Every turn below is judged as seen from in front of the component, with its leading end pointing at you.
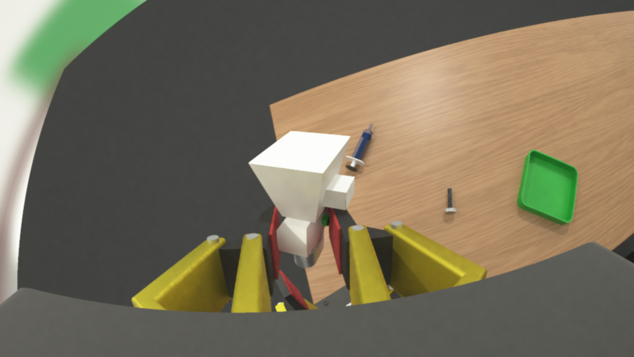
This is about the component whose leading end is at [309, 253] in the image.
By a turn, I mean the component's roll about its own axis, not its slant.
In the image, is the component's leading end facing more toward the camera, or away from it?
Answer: away
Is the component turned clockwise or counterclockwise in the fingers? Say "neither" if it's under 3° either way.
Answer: counterclockwise
